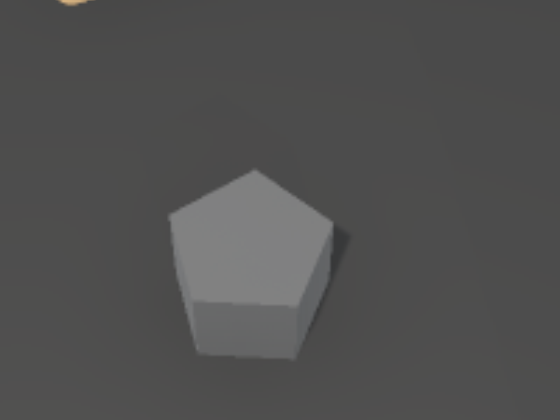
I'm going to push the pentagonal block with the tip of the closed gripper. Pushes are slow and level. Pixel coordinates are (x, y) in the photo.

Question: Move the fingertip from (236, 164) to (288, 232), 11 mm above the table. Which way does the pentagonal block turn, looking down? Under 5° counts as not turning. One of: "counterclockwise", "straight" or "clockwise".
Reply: clockwise

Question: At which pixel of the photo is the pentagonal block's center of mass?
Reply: (250, 270)

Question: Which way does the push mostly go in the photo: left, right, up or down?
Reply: down
